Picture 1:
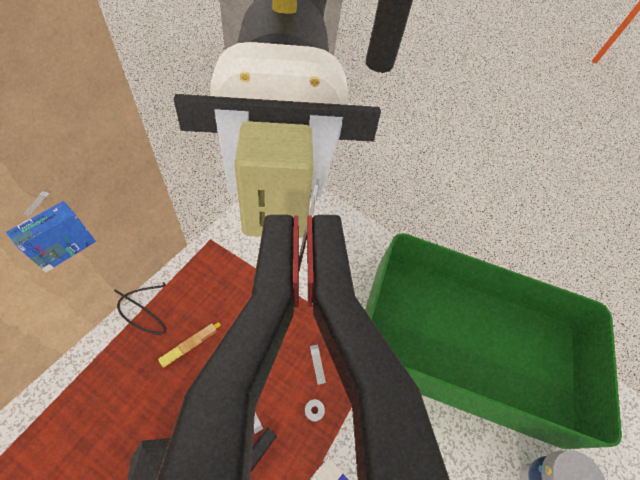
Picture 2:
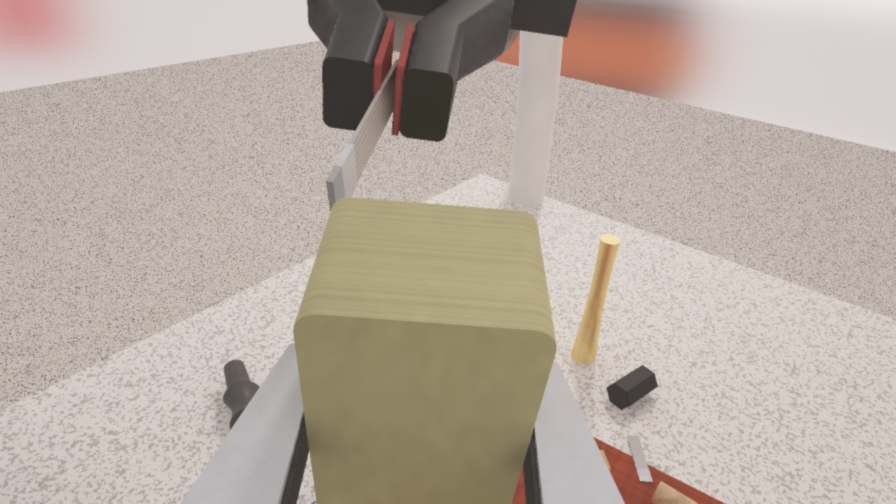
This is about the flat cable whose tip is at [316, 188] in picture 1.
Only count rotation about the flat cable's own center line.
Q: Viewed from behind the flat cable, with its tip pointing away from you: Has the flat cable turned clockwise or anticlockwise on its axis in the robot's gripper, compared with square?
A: Clockwise
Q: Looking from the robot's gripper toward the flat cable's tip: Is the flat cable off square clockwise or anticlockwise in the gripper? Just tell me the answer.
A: Clockwise
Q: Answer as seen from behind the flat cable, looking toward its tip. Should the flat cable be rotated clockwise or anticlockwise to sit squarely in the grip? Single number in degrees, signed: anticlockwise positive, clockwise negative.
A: 5
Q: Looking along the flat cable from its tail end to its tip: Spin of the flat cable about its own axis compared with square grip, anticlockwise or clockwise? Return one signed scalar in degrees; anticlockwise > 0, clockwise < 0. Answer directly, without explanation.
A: -5
